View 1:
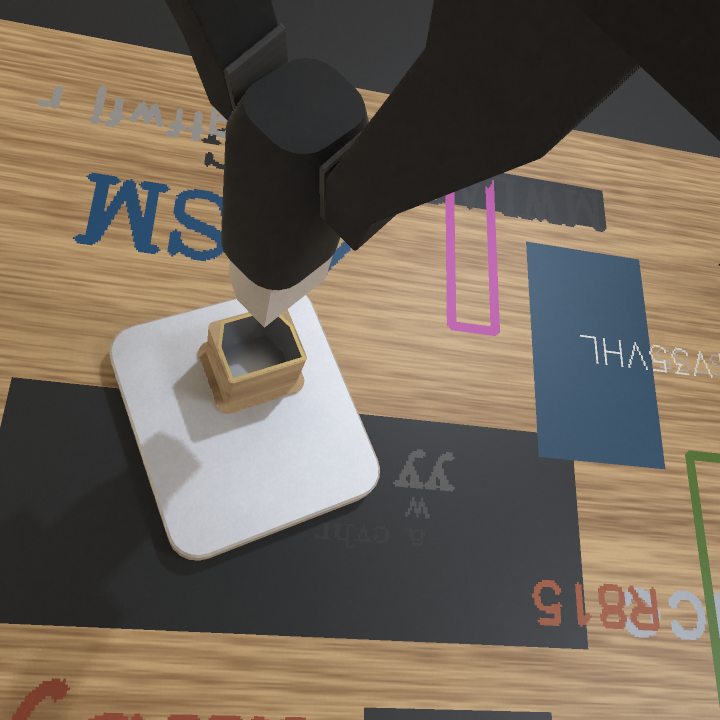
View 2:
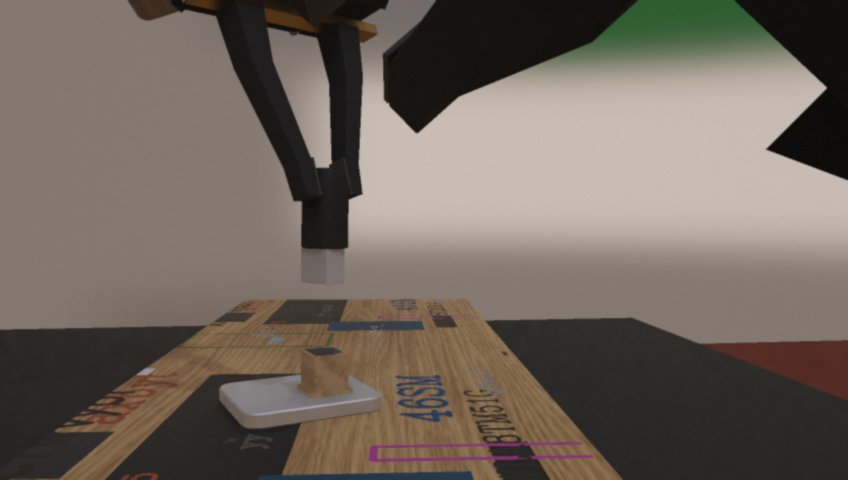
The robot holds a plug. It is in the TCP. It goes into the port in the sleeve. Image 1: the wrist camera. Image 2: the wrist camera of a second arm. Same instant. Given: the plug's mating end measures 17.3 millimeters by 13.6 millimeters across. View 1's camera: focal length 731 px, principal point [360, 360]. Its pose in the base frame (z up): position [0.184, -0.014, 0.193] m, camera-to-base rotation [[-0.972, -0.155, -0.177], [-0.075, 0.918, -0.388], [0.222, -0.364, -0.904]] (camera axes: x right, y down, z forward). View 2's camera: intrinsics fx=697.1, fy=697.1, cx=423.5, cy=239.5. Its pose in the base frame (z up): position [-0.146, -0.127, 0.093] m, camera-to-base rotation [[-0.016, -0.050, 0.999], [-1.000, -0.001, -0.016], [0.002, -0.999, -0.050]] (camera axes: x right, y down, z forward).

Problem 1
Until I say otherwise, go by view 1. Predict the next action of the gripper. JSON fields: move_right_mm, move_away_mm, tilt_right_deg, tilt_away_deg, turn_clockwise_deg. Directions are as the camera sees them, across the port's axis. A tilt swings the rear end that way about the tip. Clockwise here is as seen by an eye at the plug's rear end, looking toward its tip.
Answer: {"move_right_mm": 0.1, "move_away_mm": -0.2, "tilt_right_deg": 2, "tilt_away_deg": 0, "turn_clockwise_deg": 22}
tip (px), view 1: [272, 280]
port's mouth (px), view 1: [258, 342]
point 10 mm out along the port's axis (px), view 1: [262, 325]
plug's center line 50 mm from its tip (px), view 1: [302, 117]
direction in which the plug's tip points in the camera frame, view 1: [-0.20, 0.38, 0.90]
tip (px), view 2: [324, 282]
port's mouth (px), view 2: [324, 351]
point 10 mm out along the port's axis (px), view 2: [324, 330]
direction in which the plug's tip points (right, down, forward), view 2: [-0.01, 1.00, 0.02]
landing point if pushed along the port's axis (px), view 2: [324, 351]
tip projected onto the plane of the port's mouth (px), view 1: [257, 341]
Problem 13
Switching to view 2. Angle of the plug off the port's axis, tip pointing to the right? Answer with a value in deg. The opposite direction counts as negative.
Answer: -0.8
